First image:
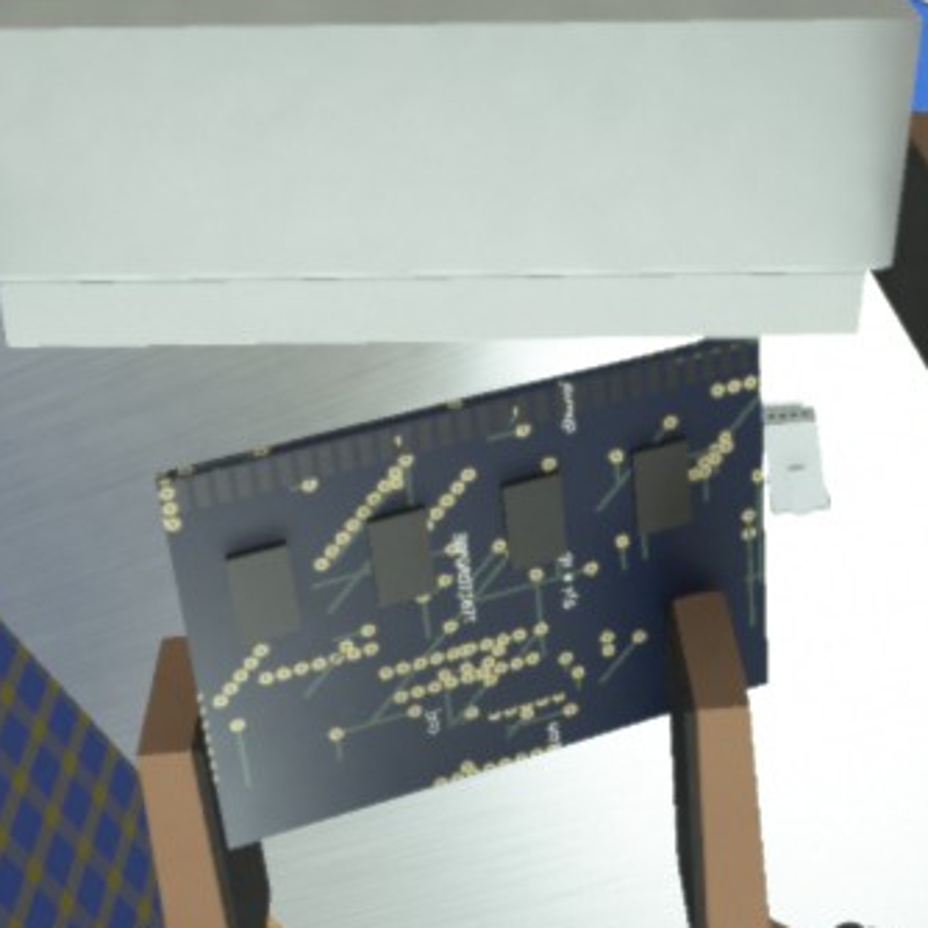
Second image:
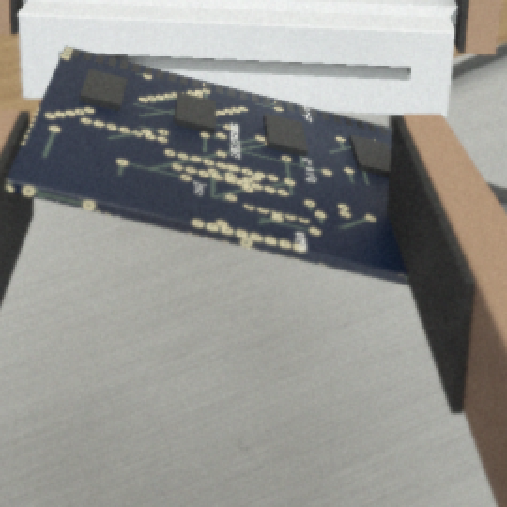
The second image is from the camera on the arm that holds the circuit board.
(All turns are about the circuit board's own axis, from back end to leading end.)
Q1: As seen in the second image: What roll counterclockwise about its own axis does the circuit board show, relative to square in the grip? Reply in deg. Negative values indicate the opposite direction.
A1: -14
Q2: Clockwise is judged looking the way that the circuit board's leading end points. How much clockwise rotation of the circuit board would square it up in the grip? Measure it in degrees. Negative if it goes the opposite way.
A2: -14
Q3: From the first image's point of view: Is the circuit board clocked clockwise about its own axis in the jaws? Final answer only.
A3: No
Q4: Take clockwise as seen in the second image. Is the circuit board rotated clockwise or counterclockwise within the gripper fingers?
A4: Clockwise
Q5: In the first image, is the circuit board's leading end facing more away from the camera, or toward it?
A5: Toward
